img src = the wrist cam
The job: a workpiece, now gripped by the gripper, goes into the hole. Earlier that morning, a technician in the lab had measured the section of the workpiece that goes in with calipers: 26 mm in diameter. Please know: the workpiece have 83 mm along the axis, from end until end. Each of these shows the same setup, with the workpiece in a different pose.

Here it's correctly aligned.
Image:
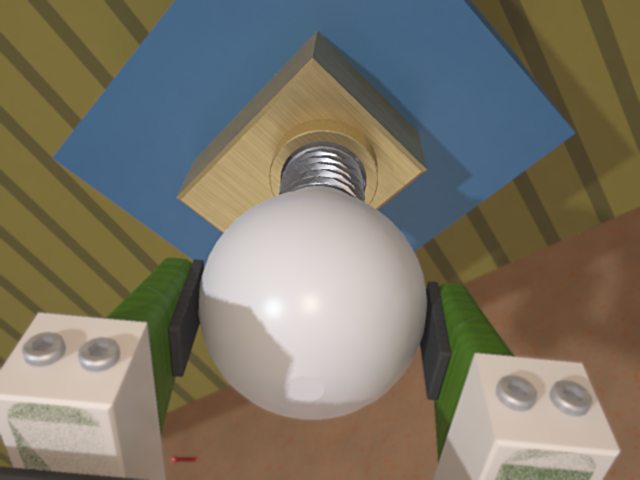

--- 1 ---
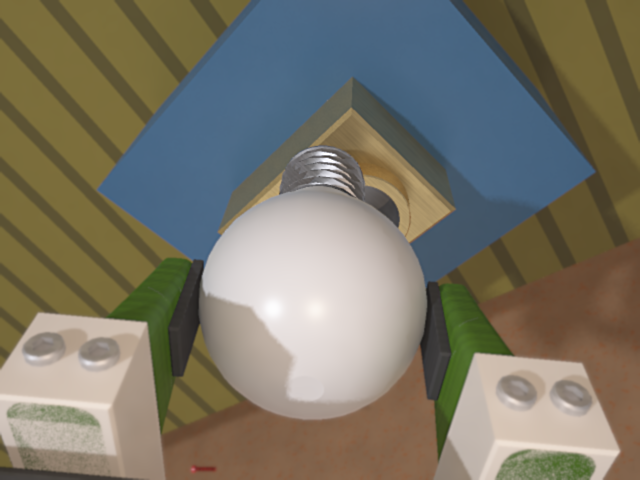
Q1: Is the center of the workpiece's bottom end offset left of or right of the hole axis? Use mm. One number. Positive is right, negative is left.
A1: -12.0

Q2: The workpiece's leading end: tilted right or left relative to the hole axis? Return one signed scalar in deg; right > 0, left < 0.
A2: -1

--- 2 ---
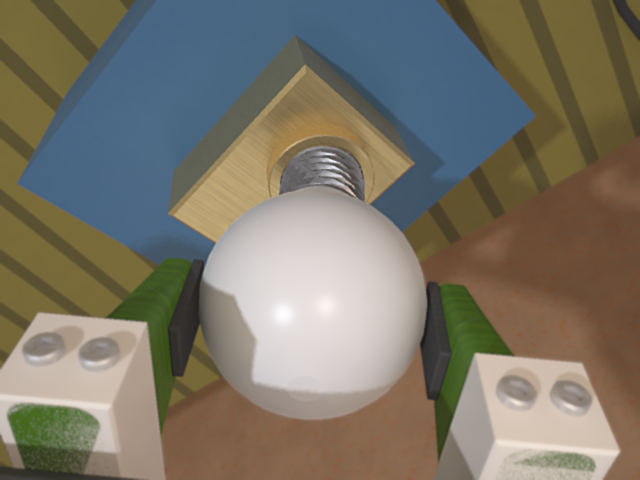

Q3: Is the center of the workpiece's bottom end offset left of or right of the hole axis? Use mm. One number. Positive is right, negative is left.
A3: 0.6

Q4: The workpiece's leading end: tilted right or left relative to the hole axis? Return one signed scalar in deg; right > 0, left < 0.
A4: 10
